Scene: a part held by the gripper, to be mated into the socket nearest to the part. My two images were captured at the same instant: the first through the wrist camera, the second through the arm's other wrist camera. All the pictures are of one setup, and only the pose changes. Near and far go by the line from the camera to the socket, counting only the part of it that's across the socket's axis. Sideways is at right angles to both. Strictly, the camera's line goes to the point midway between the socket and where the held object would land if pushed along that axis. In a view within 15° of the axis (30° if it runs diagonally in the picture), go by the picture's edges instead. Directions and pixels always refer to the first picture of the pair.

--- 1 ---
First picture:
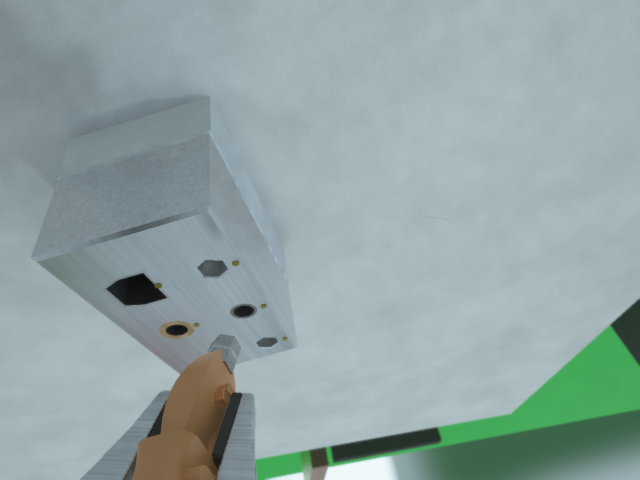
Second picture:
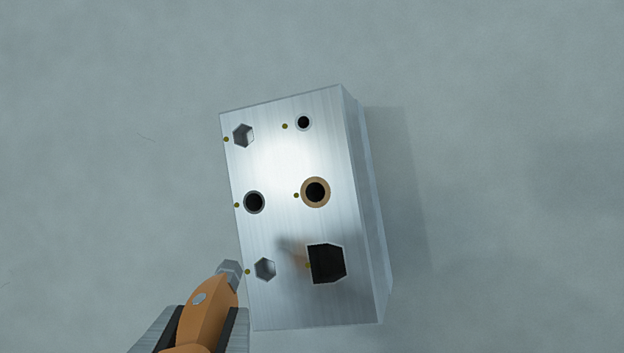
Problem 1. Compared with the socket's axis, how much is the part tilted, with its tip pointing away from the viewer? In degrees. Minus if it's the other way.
+21.9

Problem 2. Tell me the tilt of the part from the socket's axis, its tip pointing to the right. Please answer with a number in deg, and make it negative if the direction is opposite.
+16.6
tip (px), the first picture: (226, 344)

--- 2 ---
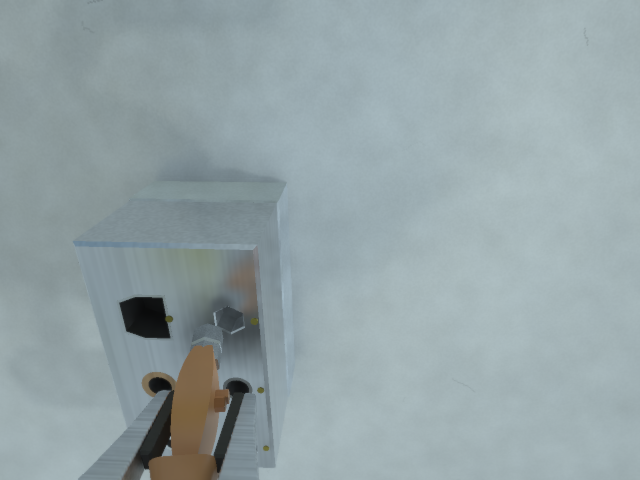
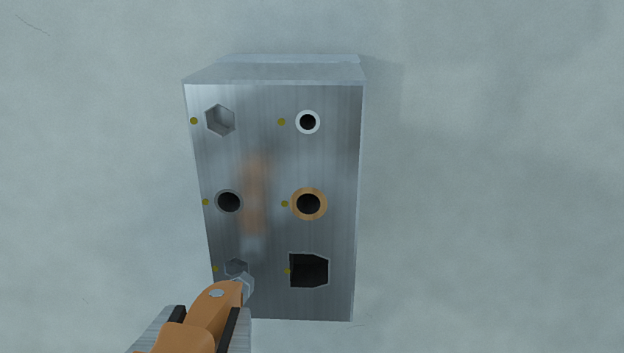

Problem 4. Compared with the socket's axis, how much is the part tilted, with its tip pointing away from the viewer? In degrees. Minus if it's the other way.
-9.5

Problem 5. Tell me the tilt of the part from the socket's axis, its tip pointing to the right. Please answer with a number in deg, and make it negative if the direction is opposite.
-13.5
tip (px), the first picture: (209, 332)

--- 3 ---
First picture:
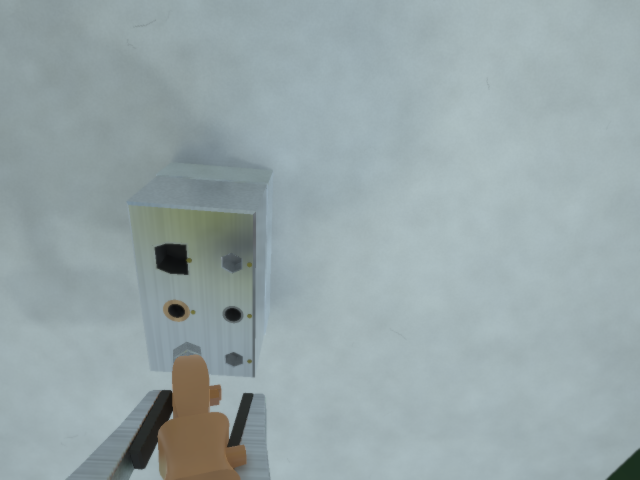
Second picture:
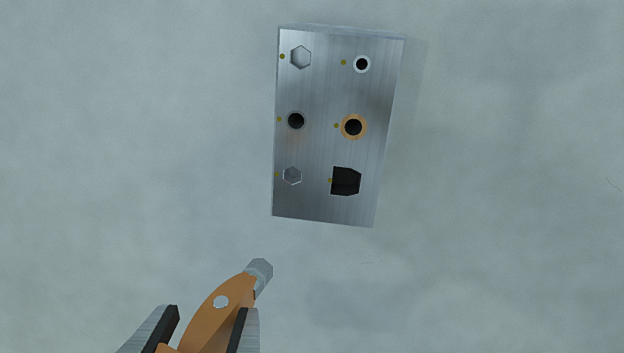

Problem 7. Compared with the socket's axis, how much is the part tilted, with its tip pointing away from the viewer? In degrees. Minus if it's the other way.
+16.8

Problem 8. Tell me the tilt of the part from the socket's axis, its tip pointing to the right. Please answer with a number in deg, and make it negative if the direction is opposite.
-14.4
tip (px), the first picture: (186, 354)
